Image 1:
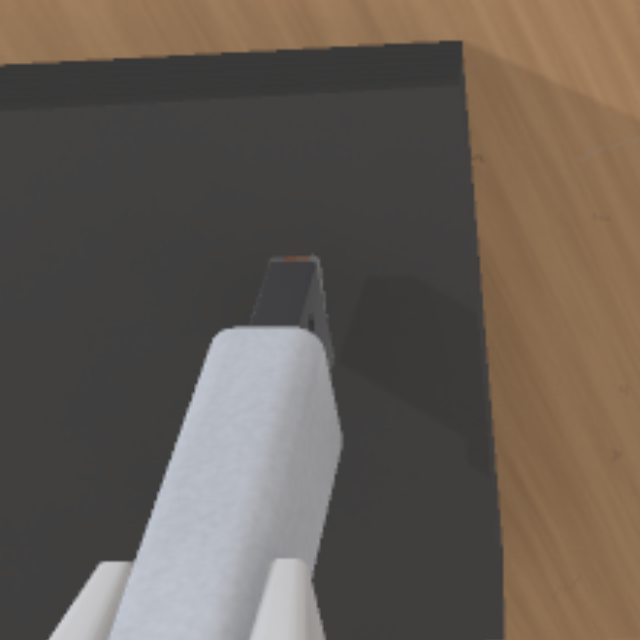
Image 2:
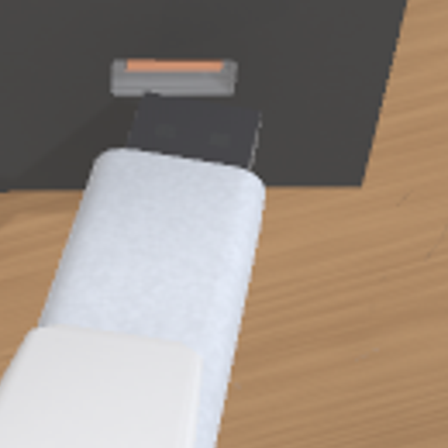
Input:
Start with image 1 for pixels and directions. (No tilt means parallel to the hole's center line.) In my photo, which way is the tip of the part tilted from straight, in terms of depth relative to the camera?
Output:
Toward the camera
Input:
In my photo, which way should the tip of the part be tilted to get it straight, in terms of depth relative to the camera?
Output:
Away from the camera
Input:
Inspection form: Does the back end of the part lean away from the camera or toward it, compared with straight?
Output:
The back end leans 16° away from the camera.
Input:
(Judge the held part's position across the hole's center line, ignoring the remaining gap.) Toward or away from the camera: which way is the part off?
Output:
Toward the camera
